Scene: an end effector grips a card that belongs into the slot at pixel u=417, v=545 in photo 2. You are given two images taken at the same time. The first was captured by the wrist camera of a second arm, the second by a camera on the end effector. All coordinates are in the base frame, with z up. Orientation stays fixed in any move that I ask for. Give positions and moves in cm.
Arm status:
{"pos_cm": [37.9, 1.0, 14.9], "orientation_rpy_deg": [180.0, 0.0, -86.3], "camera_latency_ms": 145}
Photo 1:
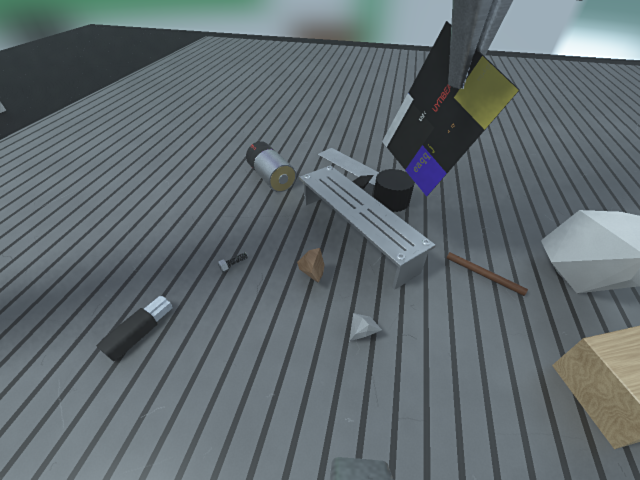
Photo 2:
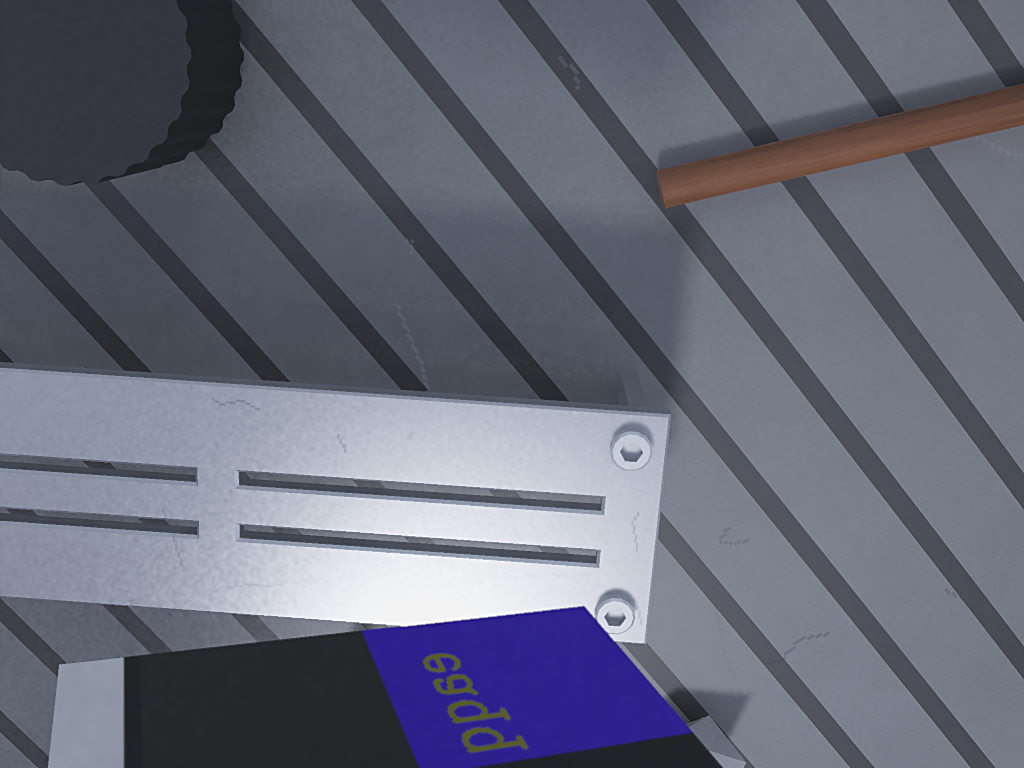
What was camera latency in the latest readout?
145 ms

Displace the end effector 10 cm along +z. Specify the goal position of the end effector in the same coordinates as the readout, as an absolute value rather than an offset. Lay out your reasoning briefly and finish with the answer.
Now at [37.9, 1.0, 14.9]
Move by [0.0, 0.0, 10.0]
x: 37.9 + 0.0 = 37.9
y: 1.0 + 0.0 = 1.0
z: 14.9 + 10.0 = 24.9
=> [37.9, 1.0, 24.9]

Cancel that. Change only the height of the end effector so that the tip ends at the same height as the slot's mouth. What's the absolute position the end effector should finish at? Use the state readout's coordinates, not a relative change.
[37.9, 1.0, 9.7]
